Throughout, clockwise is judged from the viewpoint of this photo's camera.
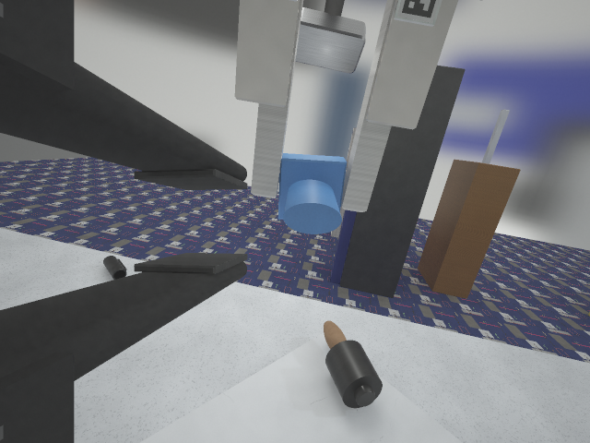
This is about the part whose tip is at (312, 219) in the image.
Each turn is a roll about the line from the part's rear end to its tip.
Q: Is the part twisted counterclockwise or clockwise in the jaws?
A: Counterclockwise

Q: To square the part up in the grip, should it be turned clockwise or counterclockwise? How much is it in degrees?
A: 6° clockwise
